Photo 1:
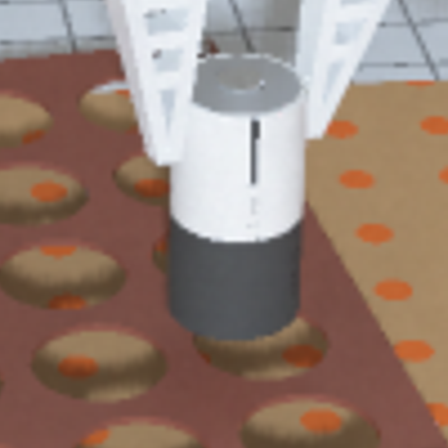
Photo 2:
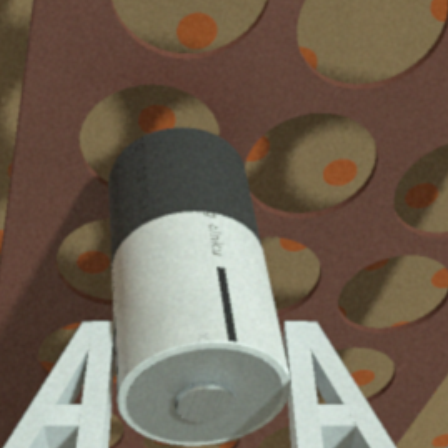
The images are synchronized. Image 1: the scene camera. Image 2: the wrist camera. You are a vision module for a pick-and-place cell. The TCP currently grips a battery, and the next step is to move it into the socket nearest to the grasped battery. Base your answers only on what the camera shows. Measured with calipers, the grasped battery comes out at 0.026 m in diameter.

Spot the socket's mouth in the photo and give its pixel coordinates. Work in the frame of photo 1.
(261, 340)
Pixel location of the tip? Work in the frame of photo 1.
(233, 305)
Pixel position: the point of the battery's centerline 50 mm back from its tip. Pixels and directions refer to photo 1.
(240, 84)
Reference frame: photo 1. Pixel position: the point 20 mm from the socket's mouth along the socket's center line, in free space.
(265, 254)
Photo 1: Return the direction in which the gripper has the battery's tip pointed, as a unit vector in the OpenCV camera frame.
[-0.04, 0.90, 0.42]
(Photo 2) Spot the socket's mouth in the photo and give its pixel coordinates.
(150, 144)
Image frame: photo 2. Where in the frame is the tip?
(177, 182)
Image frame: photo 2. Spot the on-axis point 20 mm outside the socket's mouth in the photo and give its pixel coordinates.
(155, 214)
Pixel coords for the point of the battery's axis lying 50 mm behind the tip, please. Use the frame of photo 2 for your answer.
(205, 398)
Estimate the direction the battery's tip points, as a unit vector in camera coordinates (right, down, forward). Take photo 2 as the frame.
[-0.10, -0.72, 0.69]
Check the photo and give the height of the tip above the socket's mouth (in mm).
7.5 mm
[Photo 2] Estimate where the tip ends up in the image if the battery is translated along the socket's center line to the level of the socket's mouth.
(174, 157)
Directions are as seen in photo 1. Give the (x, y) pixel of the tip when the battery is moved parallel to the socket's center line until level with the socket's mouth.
(231, 338)
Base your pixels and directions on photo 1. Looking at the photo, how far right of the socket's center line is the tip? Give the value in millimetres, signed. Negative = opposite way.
-5.8
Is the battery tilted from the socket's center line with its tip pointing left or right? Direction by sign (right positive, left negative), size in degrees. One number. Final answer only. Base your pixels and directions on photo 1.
0.8
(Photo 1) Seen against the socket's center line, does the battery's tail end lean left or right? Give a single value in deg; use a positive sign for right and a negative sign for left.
-0.8
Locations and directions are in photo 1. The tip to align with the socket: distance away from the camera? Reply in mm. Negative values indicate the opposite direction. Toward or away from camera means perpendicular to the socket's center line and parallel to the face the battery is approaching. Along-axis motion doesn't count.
-0.5
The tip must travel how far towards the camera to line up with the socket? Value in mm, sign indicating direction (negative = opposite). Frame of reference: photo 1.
0.5
